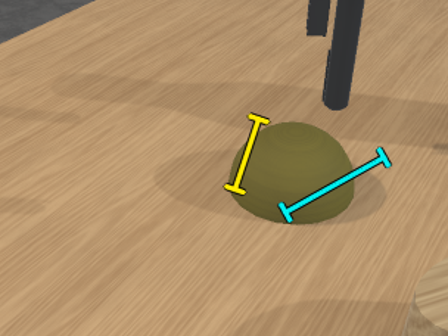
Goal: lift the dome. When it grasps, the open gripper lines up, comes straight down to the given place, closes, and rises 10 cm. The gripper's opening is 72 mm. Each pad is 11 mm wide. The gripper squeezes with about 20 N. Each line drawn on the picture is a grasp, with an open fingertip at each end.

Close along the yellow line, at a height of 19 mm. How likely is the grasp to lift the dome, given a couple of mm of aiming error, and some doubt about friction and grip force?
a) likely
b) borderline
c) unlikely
c
